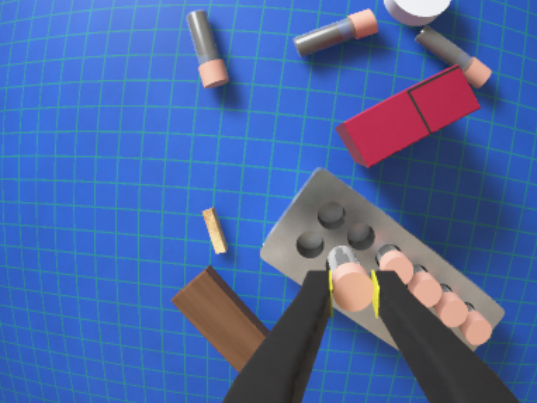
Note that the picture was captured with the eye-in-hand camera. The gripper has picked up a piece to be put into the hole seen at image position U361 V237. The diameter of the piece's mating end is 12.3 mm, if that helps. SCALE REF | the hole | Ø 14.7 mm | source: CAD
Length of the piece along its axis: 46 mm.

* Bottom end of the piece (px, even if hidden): (341, 258)
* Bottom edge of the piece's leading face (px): (341, 269)
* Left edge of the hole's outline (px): (347, 237)
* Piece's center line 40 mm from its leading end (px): (351, 286)
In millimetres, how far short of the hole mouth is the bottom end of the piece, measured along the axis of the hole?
Unclear when looking along the axis: probably 14 to 37 mm. A side view would help.
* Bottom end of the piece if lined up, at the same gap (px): (368, 250)
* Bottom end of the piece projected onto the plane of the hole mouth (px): (337, 243)
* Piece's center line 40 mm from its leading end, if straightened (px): (349, 286)
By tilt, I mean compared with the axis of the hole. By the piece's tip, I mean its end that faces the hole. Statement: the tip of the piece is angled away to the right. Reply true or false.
false
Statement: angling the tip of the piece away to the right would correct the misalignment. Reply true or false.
true
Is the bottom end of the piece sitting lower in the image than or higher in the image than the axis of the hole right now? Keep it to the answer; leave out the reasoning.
Lower
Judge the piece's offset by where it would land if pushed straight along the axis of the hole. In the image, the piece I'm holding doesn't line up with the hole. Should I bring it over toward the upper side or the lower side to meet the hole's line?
upper
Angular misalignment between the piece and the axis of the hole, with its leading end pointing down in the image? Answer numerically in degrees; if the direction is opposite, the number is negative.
0
